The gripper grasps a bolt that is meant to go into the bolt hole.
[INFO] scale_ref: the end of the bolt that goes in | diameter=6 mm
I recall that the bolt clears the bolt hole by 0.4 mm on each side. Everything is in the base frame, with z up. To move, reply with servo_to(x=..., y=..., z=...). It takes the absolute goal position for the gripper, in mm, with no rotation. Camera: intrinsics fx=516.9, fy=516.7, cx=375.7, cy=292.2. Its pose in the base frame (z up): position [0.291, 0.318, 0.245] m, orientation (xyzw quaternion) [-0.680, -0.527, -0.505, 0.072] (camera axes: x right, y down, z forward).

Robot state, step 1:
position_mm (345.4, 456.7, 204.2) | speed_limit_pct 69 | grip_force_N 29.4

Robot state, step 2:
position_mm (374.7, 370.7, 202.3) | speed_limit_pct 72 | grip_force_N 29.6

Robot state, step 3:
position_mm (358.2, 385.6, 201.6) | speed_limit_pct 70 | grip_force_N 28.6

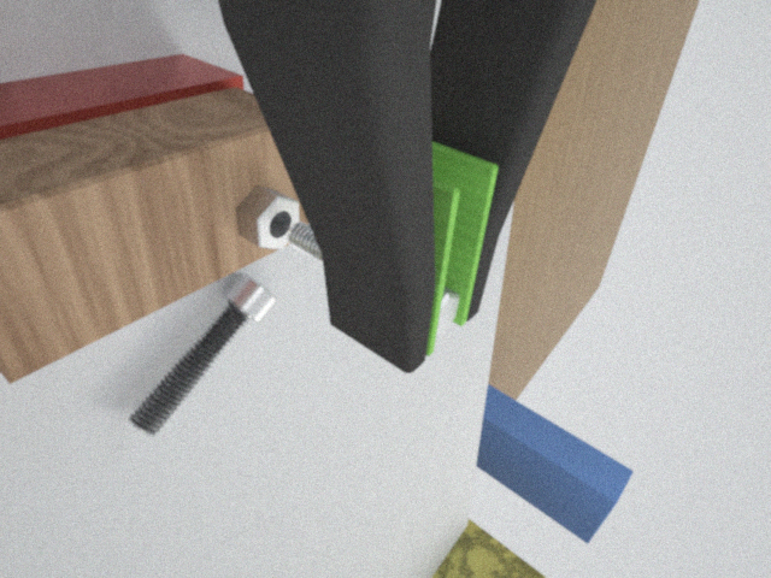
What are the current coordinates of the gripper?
(358.2, 385.6, 201.6)

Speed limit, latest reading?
70%
